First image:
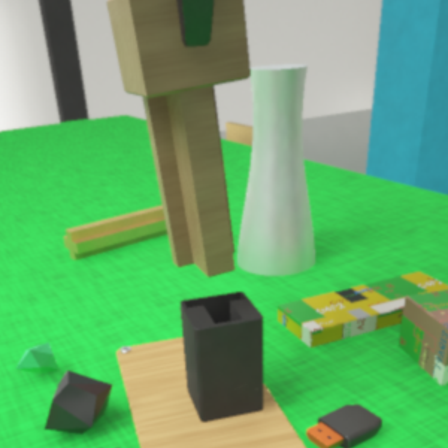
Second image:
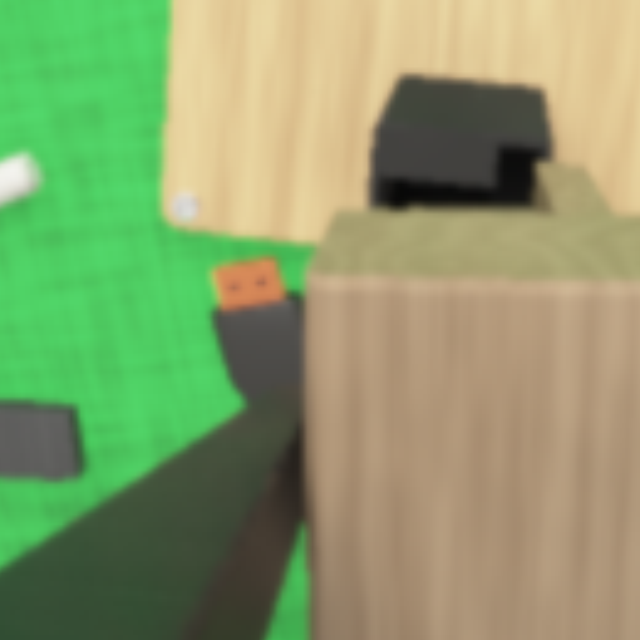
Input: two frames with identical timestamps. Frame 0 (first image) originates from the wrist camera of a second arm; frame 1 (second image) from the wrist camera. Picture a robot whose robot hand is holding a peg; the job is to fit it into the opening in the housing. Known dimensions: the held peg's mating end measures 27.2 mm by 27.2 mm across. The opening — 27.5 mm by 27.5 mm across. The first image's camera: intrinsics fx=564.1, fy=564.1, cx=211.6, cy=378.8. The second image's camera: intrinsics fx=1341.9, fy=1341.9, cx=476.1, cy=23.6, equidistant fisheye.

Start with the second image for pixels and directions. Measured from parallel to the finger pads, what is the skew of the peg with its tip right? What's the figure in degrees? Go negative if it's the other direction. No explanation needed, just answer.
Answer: -4
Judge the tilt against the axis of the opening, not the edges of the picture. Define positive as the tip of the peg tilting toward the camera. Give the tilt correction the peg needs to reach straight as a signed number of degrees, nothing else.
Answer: 5
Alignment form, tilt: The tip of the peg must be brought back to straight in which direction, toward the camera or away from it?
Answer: The tip must be brought back 5° toward the camera.
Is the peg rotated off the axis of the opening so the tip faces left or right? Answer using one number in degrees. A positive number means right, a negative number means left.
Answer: -2
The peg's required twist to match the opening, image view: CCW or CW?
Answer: CW
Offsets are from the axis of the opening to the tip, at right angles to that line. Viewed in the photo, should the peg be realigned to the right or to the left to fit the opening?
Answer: Left
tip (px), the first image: (211, 265)
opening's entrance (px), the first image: (220, 308)
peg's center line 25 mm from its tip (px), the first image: (202, 207)
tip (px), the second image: (494, 246)
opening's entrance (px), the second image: (455, 218)
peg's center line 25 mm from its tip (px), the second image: (499, 284)
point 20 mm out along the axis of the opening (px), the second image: (450, 253)
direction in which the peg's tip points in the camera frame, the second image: [-0.01, -0.05, 1.00]
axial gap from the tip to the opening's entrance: 18.0 mm
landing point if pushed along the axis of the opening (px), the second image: (496, 215)
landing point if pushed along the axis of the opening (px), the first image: (213, 303)
